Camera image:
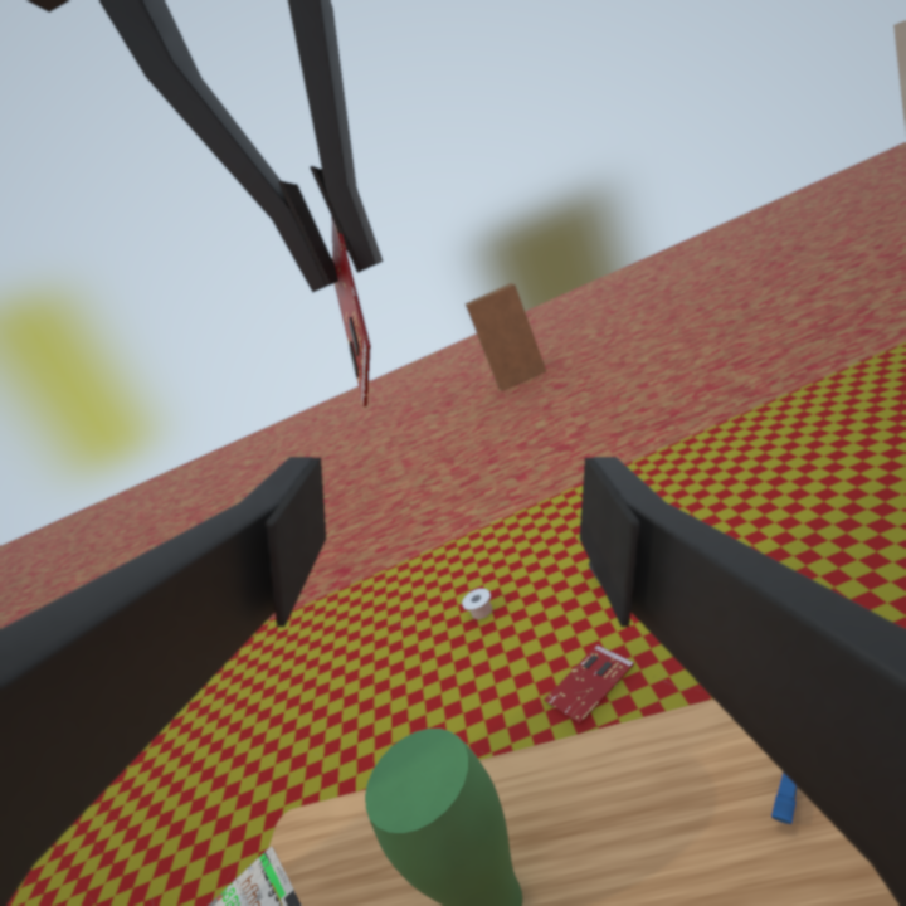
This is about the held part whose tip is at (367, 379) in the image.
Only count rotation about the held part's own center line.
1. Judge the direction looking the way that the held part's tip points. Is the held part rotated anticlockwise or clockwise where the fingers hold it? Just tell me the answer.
anticlockwise

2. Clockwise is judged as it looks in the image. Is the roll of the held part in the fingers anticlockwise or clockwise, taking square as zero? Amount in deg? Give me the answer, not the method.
clockwise, 26°

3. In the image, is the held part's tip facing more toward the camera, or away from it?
toward

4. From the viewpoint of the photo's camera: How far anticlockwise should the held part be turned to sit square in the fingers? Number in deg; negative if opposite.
26

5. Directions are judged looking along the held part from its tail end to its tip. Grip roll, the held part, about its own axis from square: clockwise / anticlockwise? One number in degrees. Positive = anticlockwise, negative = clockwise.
26
